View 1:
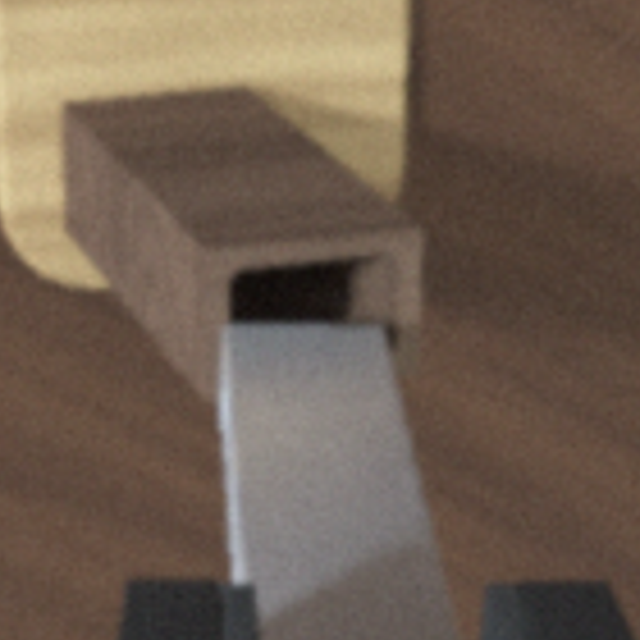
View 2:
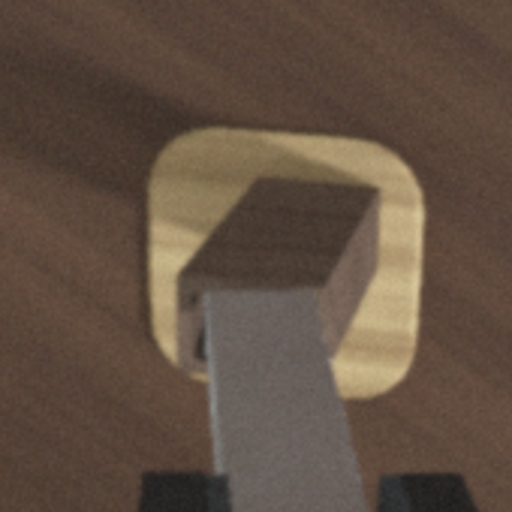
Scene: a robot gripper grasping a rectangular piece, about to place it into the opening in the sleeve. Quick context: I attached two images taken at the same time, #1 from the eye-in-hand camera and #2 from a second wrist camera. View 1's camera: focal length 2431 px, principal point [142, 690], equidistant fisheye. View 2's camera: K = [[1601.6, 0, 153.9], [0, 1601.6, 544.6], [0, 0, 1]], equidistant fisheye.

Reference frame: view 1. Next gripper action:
Swing the rectangular piece's back end 17 degrees to the right, pivoting on its tip. Move the rectangular piece 2 mm to the right and 3 mm toward the top of the picture. Then guide it straight in.
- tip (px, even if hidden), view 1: [301, 365]
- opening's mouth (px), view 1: [314, 314]
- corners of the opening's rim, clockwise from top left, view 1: [228, 270], [400, 251], [396, 357], [228, 377]
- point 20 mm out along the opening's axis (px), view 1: [403, 403]
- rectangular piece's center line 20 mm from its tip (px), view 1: [317, 464]
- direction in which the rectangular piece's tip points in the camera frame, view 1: [0.00, -0.50, 0.87]
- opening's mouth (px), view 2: [248, 331]
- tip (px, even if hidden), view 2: [259, 316]
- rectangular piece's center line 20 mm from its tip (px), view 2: [269, 380]
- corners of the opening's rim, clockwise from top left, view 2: [190, 290], [307, 302], [305, 371], [191, 359]
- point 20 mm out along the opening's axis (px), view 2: [208, 392]
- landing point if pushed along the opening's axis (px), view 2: [264, 308]
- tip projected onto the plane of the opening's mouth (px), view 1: [290, 353]
